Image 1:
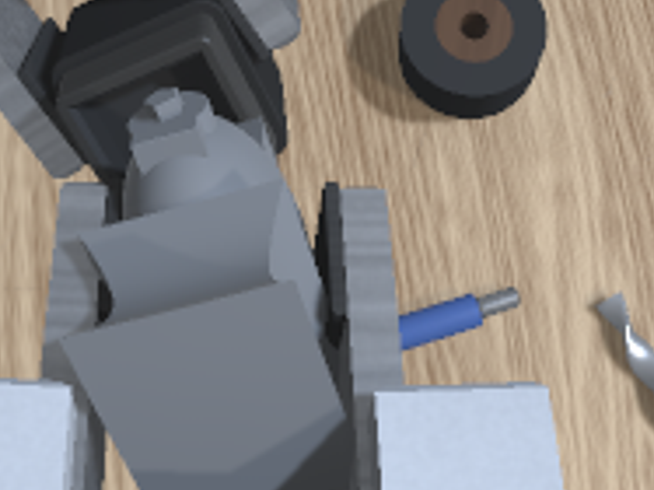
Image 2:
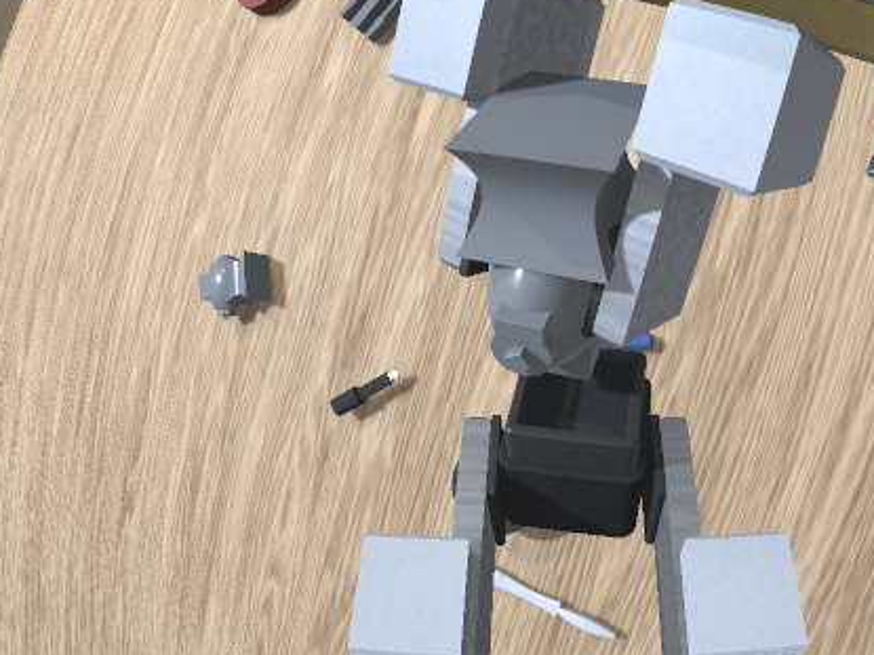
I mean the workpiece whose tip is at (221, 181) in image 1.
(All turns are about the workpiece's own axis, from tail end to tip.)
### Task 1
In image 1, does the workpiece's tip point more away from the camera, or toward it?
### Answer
Away
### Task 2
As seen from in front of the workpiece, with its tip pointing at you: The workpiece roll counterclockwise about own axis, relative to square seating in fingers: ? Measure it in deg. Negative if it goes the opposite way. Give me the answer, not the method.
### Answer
-19.3
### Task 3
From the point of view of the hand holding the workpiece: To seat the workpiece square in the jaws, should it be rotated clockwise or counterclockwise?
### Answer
Clockwise
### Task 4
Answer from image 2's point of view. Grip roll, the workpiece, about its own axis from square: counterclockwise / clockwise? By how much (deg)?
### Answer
Counterclockwise, 19.3°
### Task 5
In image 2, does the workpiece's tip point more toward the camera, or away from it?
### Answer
Away
